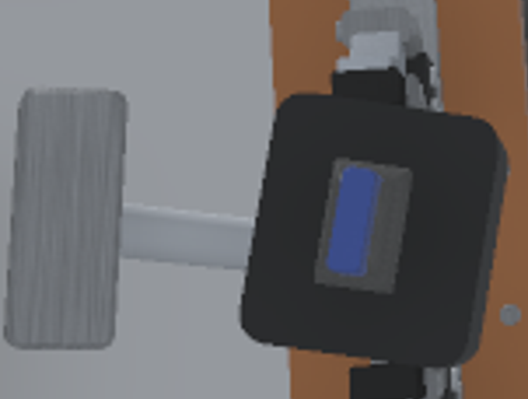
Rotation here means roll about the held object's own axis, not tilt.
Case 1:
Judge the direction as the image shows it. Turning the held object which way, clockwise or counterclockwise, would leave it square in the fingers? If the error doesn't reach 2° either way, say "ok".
Counterclockwise

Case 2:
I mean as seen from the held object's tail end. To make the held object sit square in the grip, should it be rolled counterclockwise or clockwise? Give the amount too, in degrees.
Clockwise, 13.3°

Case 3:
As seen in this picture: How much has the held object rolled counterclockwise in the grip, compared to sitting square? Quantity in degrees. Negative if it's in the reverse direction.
-13.3

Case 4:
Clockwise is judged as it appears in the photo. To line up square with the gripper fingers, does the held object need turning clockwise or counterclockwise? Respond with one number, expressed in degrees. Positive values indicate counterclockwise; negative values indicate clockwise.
13.3
